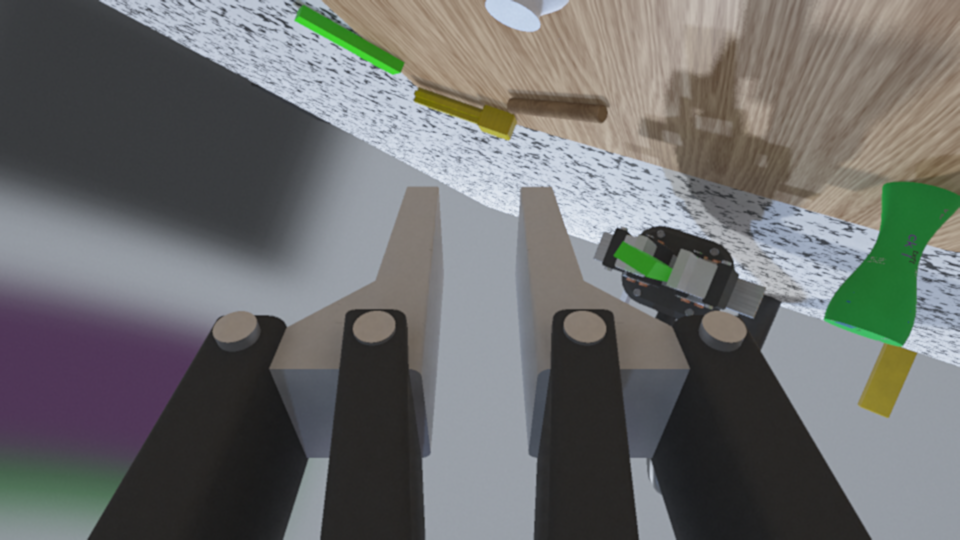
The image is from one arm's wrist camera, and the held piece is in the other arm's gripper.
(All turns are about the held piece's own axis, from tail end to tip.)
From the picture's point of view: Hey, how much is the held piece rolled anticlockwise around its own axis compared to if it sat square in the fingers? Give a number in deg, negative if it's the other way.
-12.3

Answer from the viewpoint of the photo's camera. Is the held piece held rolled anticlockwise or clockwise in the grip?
Clockwise
